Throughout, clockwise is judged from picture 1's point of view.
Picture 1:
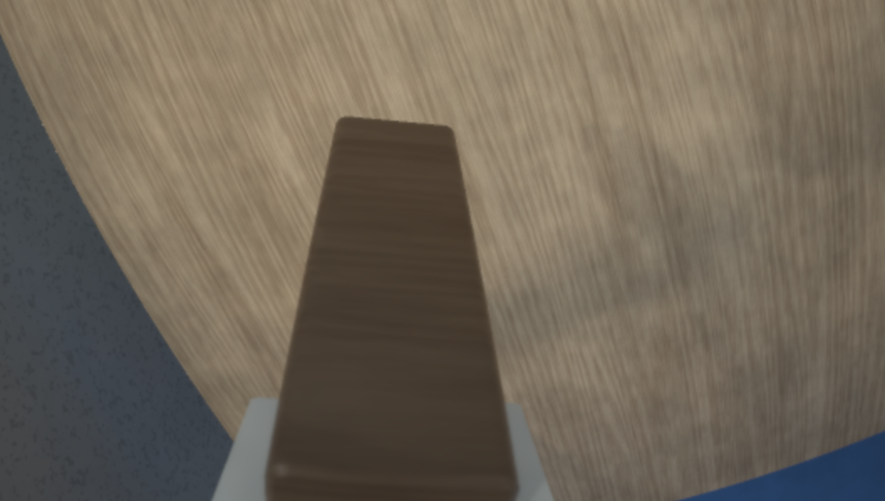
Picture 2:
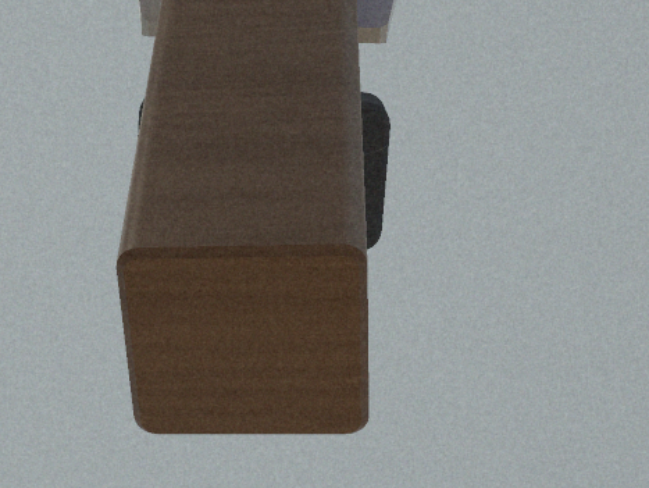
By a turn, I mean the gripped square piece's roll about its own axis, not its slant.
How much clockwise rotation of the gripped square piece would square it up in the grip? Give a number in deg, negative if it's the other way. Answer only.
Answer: -4.2
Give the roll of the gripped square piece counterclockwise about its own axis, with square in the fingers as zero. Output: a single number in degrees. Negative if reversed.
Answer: -4.2
